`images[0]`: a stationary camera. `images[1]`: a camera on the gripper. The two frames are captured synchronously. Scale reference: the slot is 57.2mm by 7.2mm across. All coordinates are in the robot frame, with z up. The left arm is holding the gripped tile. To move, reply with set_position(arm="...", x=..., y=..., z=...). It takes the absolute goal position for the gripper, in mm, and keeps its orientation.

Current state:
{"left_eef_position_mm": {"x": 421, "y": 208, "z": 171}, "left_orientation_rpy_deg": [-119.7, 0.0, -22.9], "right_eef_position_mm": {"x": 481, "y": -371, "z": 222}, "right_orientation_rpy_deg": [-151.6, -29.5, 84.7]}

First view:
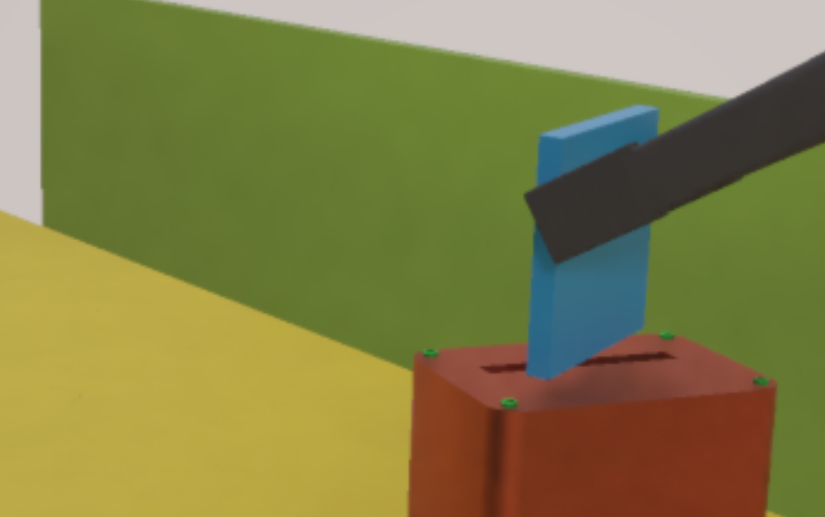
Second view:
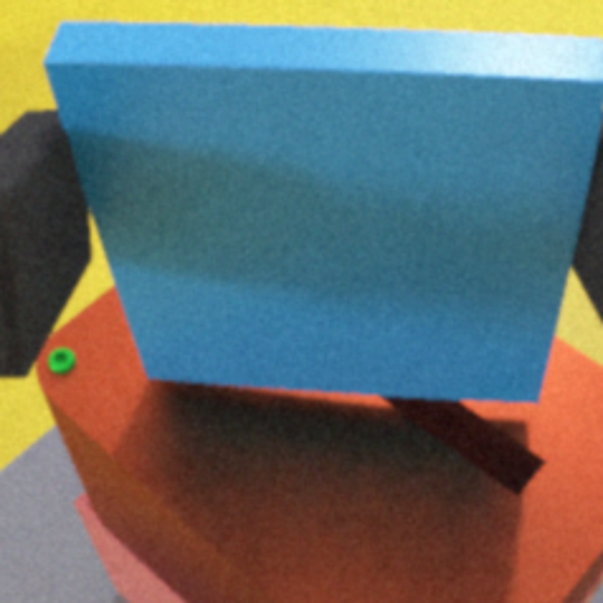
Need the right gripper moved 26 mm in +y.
set_position(arm="right", x=481, y=-345, z=222)
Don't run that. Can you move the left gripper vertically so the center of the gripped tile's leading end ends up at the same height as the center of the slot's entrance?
set_position(arm="left", x=421, y=208, z=166)
